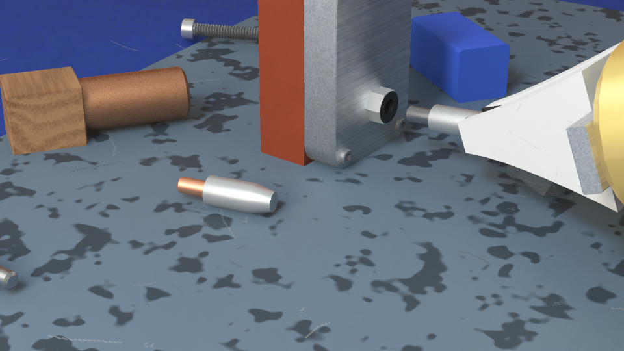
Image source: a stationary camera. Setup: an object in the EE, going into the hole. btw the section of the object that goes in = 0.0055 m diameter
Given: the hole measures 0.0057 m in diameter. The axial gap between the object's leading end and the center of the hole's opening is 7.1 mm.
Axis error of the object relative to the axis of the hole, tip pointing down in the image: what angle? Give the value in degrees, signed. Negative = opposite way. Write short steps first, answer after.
Tip at (408, 113)
10 mm back along its center line: (433, 117)
If it were straight, that would be at (433, 120)
The difference has a component of 2.4 px up in the image
At about 2.94 px/mm, that's 2.4 / 2.94 = 0.8 mm
Its back end leans asin(0.8 / 10) = 5° that way, so its tip points down in the image
Final answer: 5
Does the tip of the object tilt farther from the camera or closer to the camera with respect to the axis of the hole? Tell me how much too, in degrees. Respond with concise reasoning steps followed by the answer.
Tip at (408, 113)
10 mm back along its center line: (433, 117)
If it were straight, that would be at (433, 120)
The difference has a component of 0.8 px closer to the camera
At about 1.37 px/mm, that's 0.8 / 1.37 = 0.6 mm
Its back end leans asin(0.6 / 10) = 3° that way, so its tip points farther from the camera
Final answer: farther, 3 deg
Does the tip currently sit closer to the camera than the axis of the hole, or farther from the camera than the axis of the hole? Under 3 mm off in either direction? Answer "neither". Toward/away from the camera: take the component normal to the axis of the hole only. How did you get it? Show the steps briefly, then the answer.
Tip at (408, 113), hole at (389, 107)
Gap along the axis ≈ 7.1 mm
Pushed straight in, it lands at (391, 108)
Its miss has a component of 2.5 px farther from the camera
Scale that way ≈ 1.43 px/mm
Offset = 2.5 / 1.43 = 1.7 mm
Final answer: neither
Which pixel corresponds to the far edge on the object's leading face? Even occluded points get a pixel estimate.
(411, 113)
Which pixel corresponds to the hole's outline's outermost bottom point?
(386, 115)
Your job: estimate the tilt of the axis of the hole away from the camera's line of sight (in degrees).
60 deg
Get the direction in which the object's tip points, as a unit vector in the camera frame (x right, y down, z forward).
[-0.78, -0.18, 0.59]
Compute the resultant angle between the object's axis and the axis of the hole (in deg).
6 deg
